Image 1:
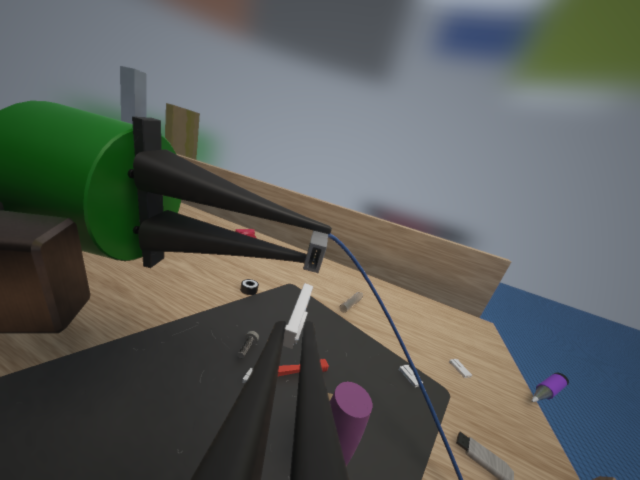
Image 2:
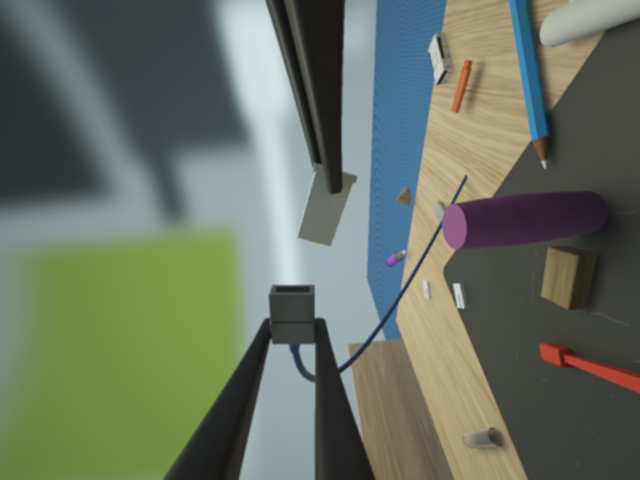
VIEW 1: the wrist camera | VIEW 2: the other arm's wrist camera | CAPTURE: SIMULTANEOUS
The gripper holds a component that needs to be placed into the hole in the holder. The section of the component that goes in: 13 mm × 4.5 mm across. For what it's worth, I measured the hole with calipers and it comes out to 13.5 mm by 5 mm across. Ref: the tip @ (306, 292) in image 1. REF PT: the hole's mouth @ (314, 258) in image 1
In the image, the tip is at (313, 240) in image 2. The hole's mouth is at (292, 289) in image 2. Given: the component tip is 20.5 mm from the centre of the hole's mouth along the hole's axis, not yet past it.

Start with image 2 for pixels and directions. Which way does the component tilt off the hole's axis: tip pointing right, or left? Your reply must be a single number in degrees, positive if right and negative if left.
-15.8
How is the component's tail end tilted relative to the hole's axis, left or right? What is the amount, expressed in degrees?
15.8° right
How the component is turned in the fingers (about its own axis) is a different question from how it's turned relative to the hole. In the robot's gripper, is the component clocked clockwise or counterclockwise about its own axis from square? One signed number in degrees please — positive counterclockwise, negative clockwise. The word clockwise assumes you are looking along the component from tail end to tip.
-11.4
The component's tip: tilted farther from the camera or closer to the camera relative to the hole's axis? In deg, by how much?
7.2° farther
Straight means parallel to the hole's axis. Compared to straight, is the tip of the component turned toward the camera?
No
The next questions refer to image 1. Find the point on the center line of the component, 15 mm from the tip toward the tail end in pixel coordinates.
(297, 317)
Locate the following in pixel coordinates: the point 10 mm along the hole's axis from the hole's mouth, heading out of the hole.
(312, 267)
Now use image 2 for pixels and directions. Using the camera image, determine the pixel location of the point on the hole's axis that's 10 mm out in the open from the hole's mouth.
(291, 266)
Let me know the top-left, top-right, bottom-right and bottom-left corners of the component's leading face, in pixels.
(297, 233), (330, 242), (330, 247), (296, 238)
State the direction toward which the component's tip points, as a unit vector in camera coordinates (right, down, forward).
[-0.28, 0.87, 0.41]
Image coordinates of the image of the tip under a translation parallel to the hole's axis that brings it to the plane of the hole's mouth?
(314, 289)
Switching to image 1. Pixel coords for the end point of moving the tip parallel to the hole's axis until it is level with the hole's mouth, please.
(311, 271)
